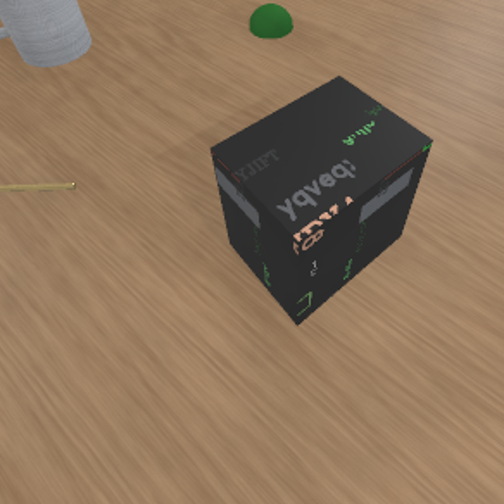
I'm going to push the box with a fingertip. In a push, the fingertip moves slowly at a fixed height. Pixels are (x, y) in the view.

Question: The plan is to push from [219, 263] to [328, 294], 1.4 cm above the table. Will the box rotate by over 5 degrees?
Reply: Yes
